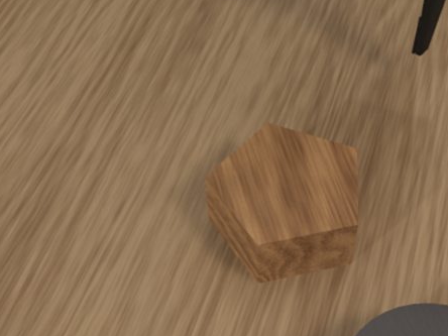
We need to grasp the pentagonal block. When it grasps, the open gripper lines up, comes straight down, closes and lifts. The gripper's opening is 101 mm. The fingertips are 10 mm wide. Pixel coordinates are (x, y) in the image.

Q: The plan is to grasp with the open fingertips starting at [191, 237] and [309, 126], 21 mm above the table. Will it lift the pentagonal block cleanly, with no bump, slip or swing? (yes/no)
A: yes
